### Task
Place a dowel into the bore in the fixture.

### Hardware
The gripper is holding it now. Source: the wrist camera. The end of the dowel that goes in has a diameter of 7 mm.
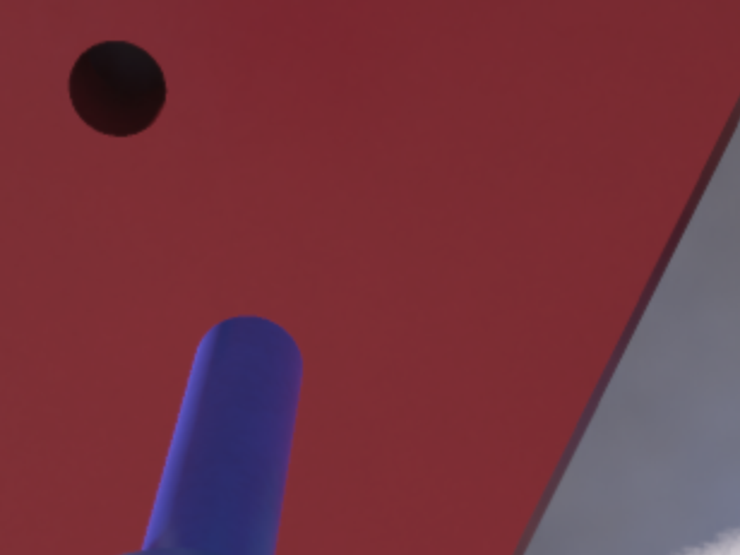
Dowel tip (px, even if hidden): (249, 362)
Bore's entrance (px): (117, 89)
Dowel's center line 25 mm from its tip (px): (214, 526)
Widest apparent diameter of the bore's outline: 100 px
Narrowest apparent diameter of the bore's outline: 94 px
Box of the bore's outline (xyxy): [68, 40, 166, 136]
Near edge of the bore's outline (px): (128, 42)
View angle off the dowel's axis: 21°
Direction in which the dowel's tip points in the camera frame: [0.03, -0.44, 0.90]

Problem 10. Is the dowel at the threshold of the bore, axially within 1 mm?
No
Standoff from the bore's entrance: 30.8 mm
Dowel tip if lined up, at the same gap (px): (64, 224)
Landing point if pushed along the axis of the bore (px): (272, 208)

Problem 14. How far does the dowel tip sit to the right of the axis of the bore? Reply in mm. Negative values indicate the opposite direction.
13.5

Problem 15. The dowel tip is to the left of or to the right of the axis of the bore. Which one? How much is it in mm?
Right, 13.5 mm

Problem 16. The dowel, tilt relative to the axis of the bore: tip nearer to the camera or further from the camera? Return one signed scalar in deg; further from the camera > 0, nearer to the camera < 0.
1

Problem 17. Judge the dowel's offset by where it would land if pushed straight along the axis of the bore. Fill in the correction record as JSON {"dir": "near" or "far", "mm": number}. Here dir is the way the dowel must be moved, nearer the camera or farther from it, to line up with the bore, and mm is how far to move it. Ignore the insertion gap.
{"dir": "near", "mm": 5.8}
